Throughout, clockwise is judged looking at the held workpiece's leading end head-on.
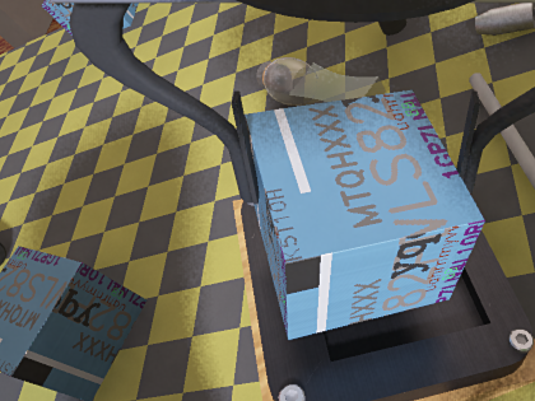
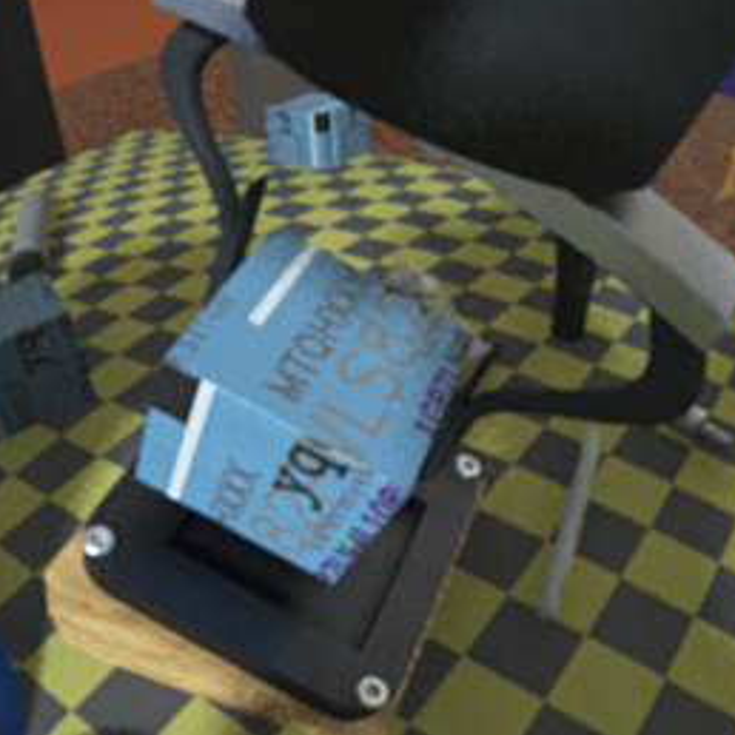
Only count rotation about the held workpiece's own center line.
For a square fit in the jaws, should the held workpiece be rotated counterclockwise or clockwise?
Counterclockwise
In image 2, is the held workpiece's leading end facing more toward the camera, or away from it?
Away
